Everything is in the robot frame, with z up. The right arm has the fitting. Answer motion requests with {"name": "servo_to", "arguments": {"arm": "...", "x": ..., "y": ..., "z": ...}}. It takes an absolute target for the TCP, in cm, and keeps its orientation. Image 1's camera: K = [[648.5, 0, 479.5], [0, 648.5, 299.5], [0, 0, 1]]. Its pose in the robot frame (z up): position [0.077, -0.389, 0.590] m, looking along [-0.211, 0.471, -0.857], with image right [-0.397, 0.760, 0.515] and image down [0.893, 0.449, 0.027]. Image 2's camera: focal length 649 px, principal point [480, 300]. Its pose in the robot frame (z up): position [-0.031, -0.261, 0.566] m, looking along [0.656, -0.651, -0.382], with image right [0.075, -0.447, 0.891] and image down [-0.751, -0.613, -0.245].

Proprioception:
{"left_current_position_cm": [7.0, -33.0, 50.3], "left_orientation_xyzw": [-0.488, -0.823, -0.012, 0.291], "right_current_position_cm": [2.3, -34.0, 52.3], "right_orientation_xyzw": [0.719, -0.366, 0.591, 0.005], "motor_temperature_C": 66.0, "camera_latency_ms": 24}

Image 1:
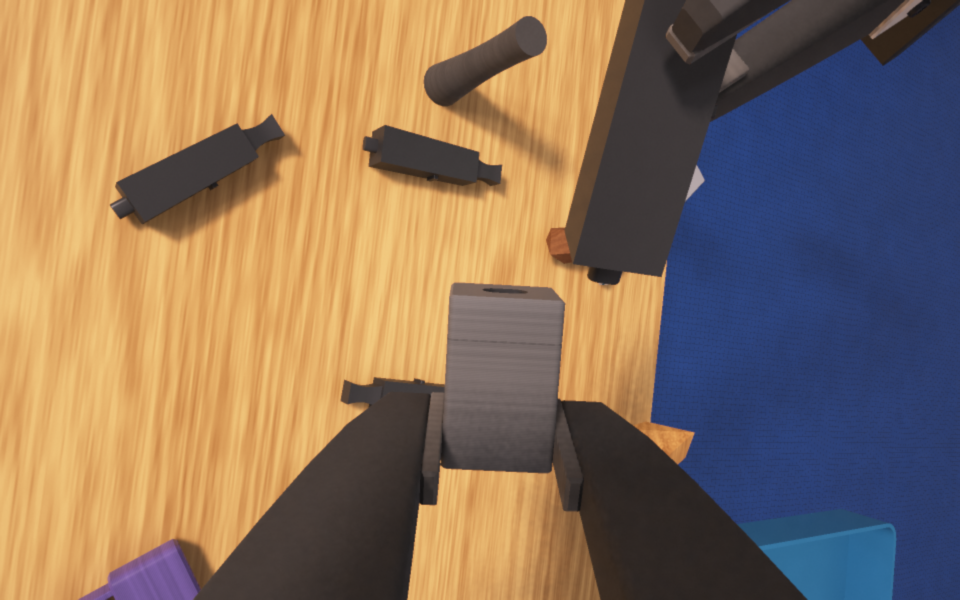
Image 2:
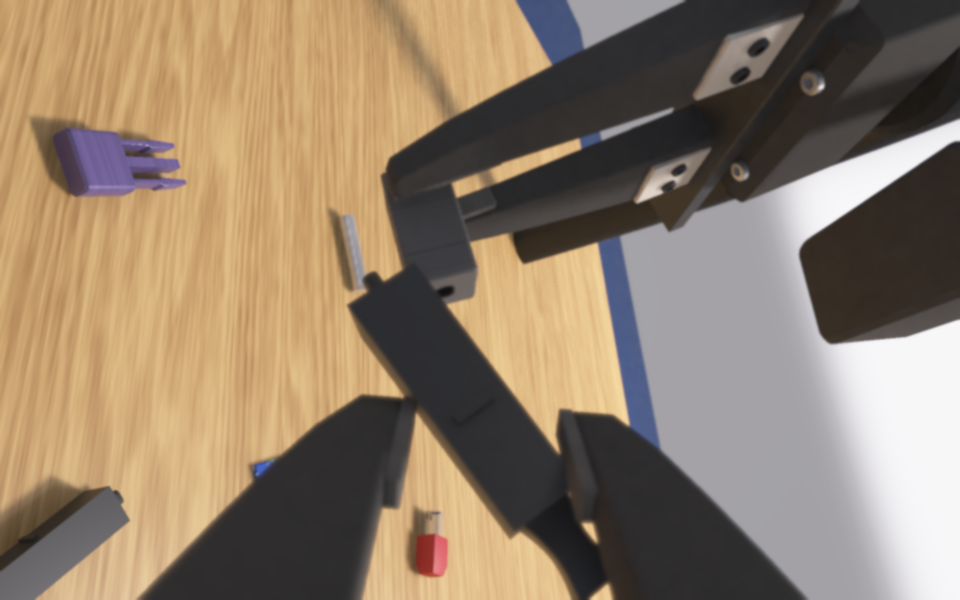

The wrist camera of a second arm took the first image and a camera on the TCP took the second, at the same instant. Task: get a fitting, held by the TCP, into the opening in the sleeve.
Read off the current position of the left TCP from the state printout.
[7.0, -33.0, 50.3]

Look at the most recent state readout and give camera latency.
24 ms

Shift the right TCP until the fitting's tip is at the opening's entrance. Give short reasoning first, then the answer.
Now at [2.3, -34.0, 52.3]
Move by [1.1, -1.8, 0.3]
x: 2.3 + 1.1 = 3.4
y: -34.0 - 1.8 = -35.8
z: 52.3 + 0.3 = 52.6
Answer: {"name": "servo_to", "arguments": {"arm": "right", "x": 3.4, "y": -35.8, "z": 52.6}}
